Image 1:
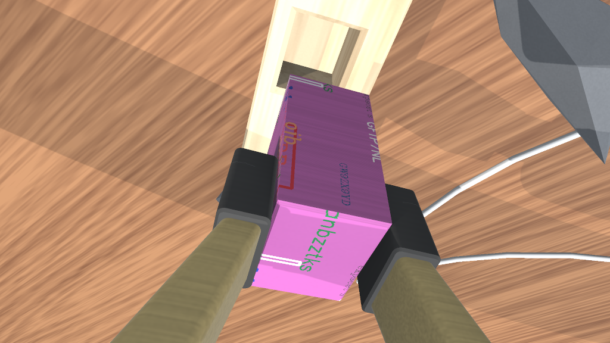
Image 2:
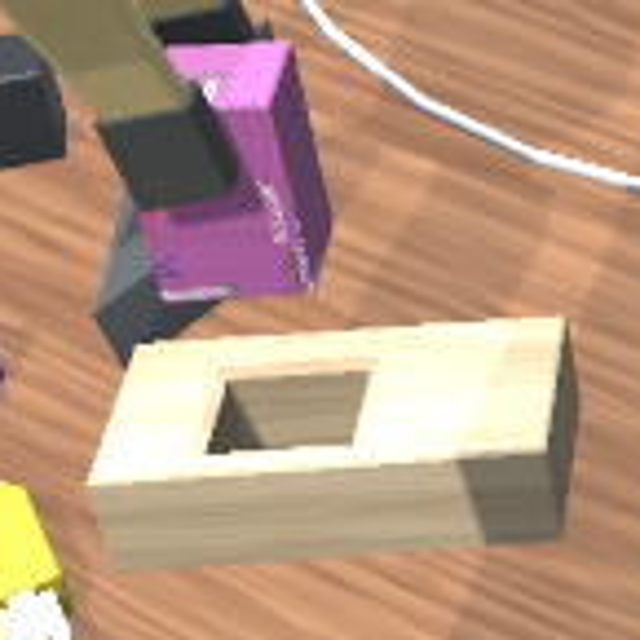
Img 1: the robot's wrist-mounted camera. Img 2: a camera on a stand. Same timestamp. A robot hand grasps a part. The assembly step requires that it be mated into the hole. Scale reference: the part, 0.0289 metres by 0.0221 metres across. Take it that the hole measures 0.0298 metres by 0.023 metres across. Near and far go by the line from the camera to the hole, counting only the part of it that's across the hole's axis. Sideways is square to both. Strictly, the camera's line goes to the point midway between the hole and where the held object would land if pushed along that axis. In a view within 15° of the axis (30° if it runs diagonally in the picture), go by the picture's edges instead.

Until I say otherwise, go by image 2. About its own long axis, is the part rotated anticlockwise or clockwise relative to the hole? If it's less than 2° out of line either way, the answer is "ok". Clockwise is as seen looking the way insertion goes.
ok
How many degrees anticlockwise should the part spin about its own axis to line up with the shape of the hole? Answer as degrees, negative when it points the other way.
0.0
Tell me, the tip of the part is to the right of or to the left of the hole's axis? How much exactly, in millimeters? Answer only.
0 mm
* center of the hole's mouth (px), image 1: (316, 62)
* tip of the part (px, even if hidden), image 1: (314, 125)
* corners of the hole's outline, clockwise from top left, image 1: (296, 13), (361, 33), (333, 104), (275, 89)
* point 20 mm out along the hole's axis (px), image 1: (315, 91)
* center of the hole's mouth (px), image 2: (287, 405)
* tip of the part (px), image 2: (251, 264)
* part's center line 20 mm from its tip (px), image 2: (231, 185)
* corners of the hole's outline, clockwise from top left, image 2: (225, 372), (368, 363), (350, 438), (202, 448)
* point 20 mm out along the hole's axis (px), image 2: (268, 333)
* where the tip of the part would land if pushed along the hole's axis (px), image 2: (288, 404)
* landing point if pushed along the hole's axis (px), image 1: (315, 63)
